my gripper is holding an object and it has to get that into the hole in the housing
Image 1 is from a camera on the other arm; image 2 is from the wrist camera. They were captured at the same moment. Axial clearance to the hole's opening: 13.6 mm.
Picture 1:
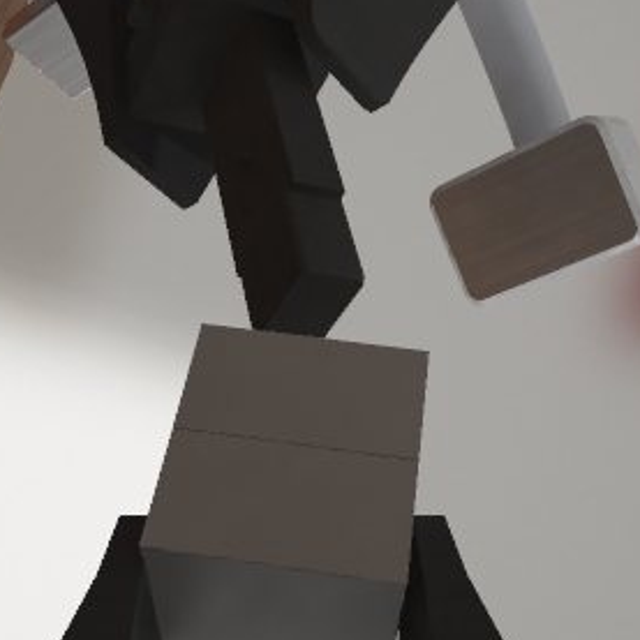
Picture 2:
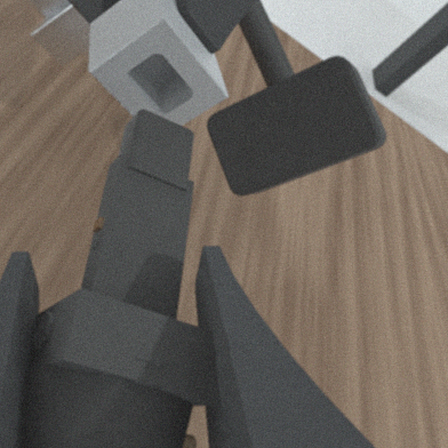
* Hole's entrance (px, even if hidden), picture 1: [311, 419]
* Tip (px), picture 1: [309, 313]
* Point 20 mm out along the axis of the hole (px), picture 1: [336, 279]
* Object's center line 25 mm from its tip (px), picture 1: [268, 153]
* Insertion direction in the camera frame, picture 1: [-0.16, 0.77, -0.62]
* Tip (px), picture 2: [159, 128]
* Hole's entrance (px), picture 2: [160, 85]
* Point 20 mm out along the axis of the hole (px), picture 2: [169, 139]
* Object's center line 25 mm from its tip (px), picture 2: [140, 235]
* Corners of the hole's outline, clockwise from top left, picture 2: [122, 75], [158, 50], [196, 95], [162, 117]
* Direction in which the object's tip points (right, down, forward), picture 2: [0.18, -0.83, 0.52]
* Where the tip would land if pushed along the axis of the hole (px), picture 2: [154, 92]
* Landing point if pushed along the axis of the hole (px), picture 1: [289, 411]
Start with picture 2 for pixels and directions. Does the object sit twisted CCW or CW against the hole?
It sits twisted 25° CCW.
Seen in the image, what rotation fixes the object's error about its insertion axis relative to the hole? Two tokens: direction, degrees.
clockwise 25
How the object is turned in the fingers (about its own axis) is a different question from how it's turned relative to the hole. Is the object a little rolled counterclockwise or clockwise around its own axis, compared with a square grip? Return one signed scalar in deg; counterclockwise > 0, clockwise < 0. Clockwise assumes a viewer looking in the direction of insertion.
-25
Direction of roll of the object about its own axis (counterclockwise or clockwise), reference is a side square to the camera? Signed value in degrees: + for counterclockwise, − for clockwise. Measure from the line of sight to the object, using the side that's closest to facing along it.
-23
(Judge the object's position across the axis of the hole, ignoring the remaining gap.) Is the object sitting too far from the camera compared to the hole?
Yes
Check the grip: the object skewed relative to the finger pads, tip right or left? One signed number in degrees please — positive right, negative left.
+12
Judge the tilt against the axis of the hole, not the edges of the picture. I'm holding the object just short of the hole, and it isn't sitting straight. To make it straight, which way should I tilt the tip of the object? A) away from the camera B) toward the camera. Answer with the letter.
A
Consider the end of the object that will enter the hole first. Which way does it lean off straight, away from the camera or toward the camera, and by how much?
Toward the camera, 14°
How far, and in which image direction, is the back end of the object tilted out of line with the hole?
15° to the left
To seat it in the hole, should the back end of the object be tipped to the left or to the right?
right
